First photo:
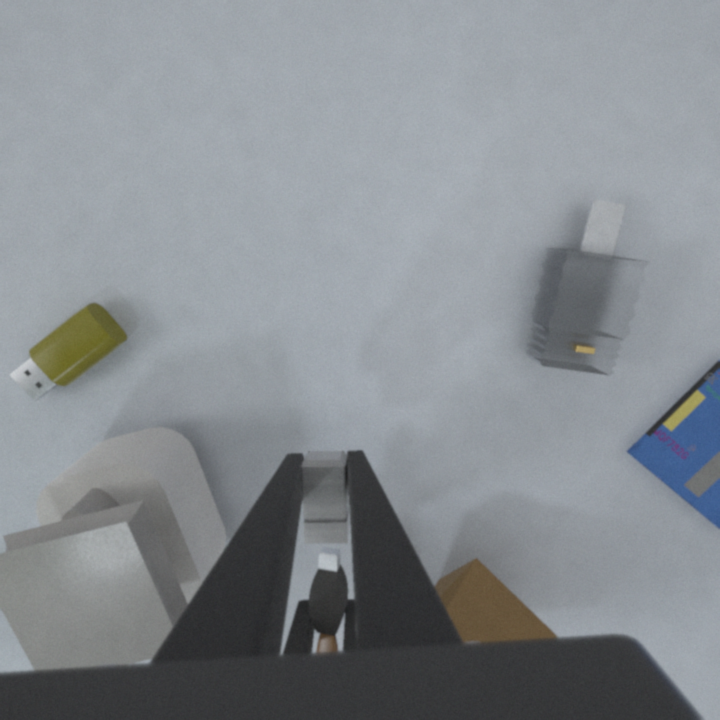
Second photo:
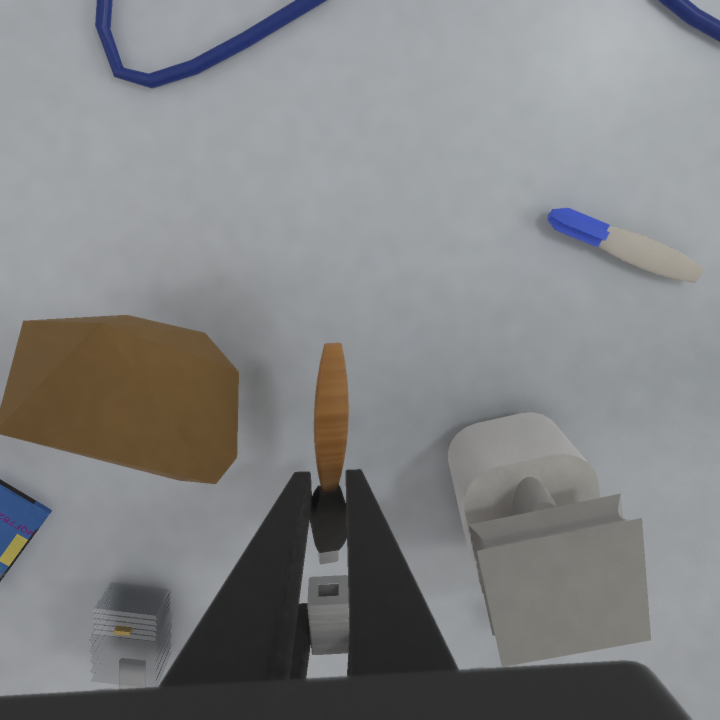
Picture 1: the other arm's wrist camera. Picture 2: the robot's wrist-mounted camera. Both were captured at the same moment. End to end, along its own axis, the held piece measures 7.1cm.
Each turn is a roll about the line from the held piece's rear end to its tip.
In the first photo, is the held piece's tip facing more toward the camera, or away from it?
toward

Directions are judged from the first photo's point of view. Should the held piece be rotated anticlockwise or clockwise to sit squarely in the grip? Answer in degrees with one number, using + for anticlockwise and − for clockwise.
11
